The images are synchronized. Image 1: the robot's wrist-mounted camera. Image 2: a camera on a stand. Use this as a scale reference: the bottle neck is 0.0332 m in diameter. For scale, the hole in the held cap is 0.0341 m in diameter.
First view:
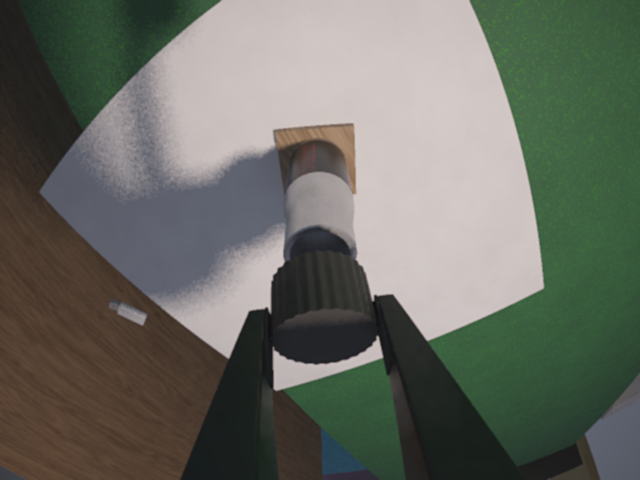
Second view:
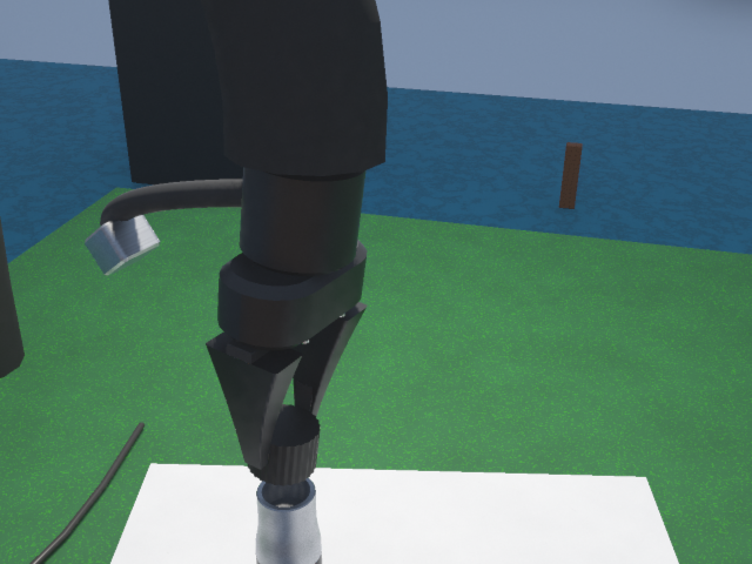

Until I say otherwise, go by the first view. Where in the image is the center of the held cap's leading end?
(319, 284)
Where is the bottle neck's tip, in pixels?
(320, 256)
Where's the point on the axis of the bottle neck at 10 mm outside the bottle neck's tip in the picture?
(320, 271)
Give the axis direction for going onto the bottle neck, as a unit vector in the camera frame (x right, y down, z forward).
[-0.01, -0.62, 0.78]
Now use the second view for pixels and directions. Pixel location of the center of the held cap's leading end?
(281, 462)
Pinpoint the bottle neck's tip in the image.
(286, 490)
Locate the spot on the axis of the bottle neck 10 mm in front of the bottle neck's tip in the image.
(285, 476)
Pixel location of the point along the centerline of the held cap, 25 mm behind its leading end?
(284, 425)
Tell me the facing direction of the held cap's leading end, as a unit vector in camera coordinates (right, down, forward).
[-0.12, 0.89, 0.44]
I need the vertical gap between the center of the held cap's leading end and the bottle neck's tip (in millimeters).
19.5 mm
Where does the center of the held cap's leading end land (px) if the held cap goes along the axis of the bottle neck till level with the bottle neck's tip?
(282, 490)
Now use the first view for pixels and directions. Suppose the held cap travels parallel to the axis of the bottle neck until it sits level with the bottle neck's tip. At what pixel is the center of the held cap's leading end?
(318, 253)
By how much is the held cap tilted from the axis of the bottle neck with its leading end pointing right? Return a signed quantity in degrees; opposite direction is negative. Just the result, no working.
-4.1
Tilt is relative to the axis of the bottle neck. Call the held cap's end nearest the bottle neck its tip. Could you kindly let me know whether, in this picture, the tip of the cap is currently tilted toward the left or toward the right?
The tip is tilted toward the left.
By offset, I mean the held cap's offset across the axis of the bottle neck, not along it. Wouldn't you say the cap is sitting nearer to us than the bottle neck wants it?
Yes
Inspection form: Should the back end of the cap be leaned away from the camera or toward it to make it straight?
The back end should be leaned 4.8° toward the camera.
